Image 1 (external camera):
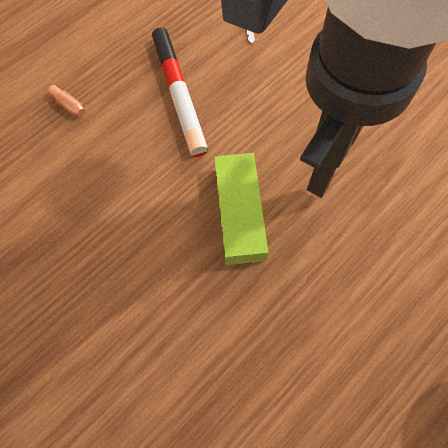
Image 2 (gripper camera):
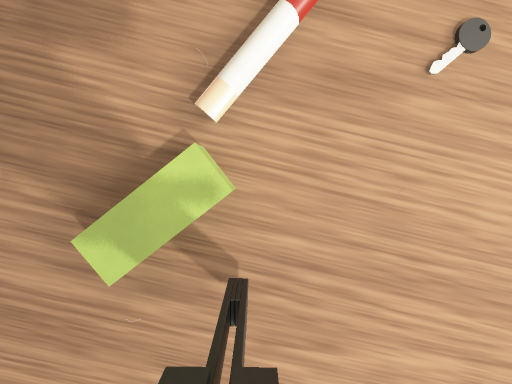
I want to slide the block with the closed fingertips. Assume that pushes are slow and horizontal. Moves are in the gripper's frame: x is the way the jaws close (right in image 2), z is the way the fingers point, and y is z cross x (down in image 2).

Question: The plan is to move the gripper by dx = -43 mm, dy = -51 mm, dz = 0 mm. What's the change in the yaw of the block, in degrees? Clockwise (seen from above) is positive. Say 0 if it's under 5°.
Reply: -27

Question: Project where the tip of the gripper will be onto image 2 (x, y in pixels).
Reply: [165, 203]
